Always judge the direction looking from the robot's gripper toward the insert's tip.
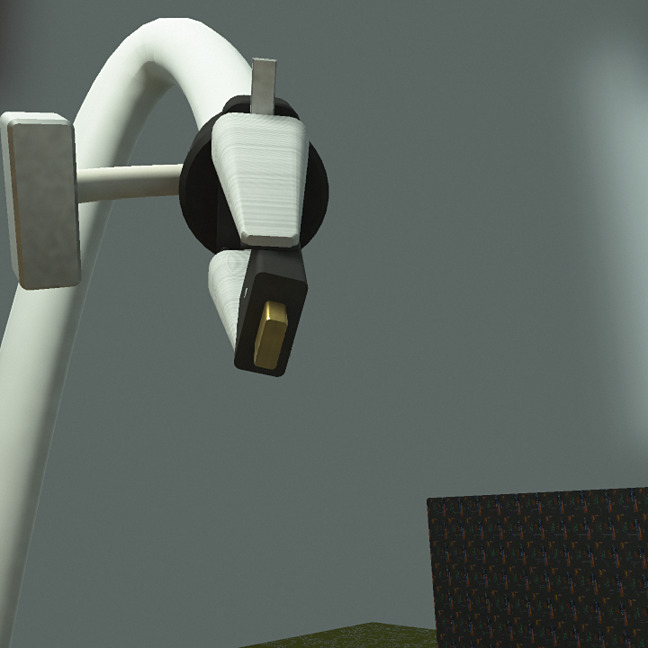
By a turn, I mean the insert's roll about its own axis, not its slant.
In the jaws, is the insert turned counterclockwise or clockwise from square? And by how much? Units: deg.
counterclockwise, 11°
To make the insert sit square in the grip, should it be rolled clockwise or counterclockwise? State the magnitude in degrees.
clockwise, 11°
